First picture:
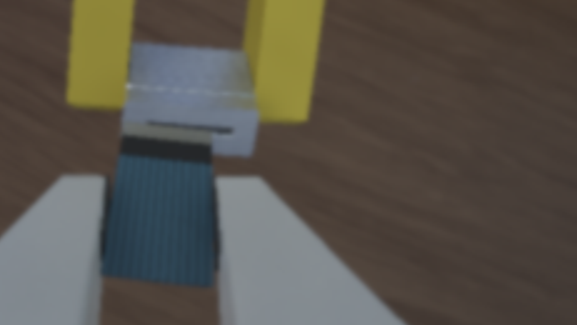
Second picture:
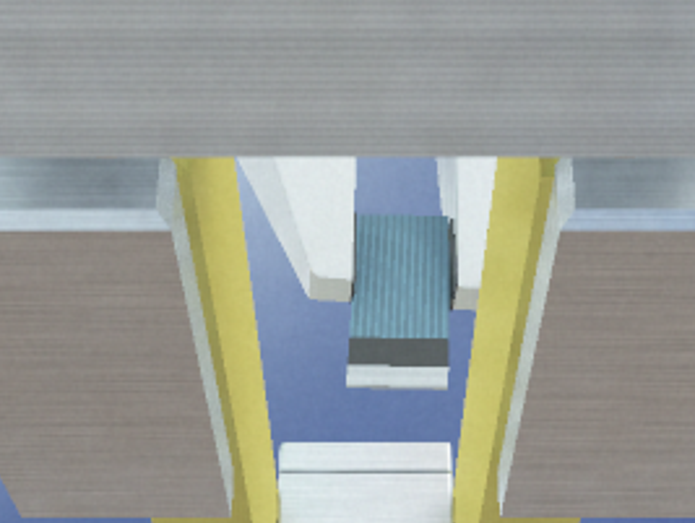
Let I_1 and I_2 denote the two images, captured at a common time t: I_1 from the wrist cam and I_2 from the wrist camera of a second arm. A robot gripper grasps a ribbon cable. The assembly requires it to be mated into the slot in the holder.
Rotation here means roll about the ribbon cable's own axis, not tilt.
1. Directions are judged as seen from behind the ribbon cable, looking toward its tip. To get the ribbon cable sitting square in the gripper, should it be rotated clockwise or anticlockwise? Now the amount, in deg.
anticlockwise, 6.0 deg
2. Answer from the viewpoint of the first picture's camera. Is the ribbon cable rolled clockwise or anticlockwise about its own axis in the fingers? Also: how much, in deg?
clockwise, 6.0 deg
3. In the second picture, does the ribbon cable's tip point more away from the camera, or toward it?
toward
